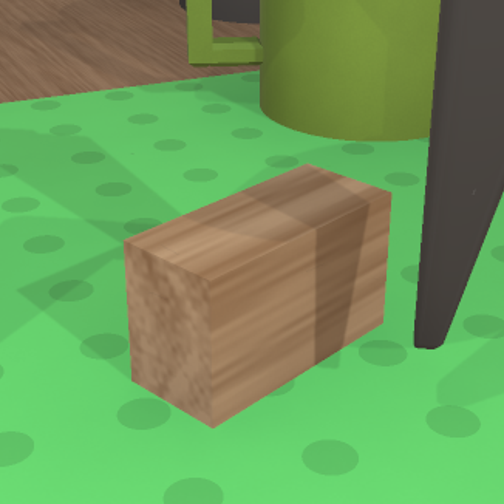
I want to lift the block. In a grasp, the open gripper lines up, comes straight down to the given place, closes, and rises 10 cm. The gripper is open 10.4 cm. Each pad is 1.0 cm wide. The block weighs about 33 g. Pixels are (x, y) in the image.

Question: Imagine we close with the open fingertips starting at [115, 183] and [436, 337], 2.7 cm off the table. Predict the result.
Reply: It's held firmly, and lifts cleanly.
